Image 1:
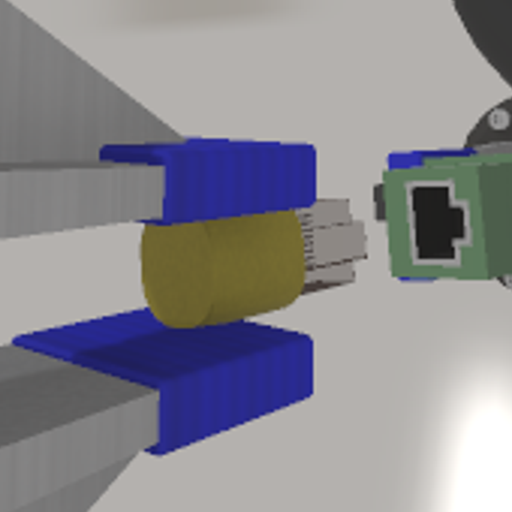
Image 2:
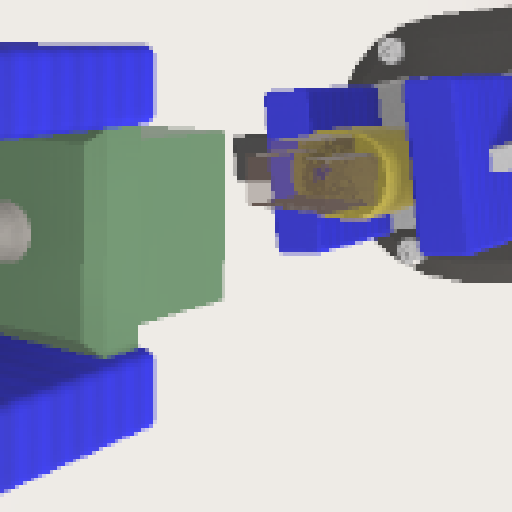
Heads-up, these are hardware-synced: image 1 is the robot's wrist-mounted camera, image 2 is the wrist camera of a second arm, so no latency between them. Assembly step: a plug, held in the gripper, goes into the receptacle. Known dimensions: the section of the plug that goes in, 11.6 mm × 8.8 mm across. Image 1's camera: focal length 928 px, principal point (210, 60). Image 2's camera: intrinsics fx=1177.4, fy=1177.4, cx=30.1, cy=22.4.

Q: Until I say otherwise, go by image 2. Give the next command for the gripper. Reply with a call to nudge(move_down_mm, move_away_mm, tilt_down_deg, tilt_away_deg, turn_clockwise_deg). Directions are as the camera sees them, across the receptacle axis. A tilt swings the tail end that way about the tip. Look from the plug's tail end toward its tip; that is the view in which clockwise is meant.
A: nudge(0.0, 0.1, 0, 0, 0)

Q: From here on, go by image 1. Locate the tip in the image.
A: (333, 239)

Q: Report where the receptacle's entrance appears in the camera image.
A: (432, 222)

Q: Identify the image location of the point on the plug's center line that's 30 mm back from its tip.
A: (191, 265)

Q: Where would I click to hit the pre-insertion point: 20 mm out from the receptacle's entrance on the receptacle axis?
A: (368, 234)

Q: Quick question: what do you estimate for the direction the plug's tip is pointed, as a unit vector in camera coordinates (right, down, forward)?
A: [0.66, 0.04, 0.75]

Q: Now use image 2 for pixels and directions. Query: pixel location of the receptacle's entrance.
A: (153, 206)

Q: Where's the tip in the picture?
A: (285, 184)

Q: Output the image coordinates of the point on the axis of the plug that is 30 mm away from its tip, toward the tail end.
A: (384, 166)

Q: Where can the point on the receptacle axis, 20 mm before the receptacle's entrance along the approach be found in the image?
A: (246, 190)

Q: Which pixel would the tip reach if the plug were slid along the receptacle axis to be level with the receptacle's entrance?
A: (154, 206)

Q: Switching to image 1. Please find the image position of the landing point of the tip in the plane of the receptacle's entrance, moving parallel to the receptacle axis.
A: (432, 222)
